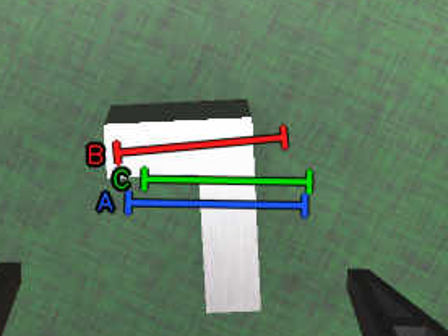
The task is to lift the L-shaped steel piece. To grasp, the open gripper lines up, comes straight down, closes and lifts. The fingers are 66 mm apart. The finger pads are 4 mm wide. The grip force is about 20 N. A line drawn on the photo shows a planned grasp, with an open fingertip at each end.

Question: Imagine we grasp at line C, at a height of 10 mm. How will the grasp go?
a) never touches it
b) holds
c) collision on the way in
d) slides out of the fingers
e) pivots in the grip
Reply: b
